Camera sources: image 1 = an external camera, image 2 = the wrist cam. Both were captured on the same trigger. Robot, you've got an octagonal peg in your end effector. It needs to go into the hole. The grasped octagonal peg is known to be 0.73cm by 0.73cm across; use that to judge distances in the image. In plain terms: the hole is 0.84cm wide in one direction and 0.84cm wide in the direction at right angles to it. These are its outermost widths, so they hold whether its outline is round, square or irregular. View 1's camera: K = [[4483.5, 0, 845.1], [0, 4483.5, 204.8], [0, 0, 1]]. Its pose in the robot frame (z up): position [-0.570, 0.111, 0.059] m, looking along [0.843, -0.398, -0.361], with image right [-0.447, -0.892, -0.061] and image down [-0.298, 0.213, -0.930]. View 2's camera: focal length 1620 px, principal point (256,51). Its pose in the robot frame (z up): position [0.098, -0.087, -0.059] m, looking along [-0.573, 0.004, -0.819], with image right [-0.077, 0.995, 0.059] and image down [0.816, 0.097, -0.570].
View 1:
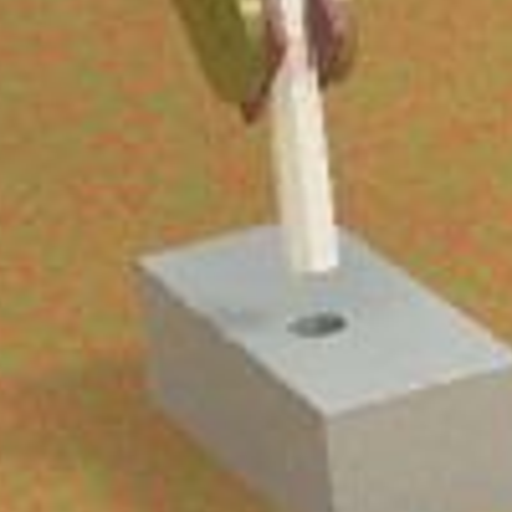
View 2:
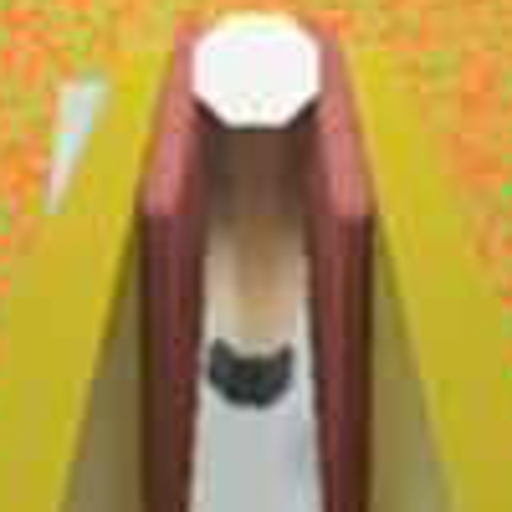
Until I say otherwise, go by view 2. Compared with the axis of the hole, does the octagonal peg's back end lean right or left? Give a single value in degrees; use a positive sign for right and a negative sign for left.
-2

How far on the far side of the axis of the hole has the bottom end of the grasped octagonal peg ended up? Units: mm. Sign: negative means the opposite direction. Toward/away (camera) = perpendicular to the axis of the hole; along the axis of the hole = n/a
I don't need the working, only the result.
0.4

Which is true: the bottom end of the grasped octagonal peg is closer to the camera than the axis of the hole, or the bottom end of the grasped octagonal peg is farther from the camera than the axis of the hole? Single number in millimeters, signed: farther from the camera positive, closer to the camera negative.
0.4

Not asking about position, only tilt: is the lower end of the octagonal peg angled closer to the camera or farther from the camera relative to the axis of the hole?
Farther

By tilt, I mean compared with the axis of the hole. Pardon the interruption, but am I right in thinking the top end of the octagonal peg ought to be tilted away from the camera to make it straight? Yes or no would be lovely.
Yes
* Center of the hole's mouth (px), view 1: (317,326)
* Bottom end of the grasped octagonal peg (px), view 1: (312,266)
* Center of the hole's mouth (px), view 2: (251,365)
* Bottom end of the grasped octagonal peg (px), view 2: (256,315)
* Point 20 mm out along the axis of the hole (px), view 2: (264,266)
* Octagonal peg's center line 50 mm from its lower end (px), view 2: (256,70)
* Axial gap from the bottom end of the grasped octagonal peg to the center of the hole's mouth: 9.8 mm
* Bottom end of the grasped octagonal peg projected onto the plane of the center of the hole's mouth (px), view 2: (249,361)
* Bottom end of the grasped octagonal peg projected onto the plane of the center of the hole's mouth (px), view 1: (319,326)
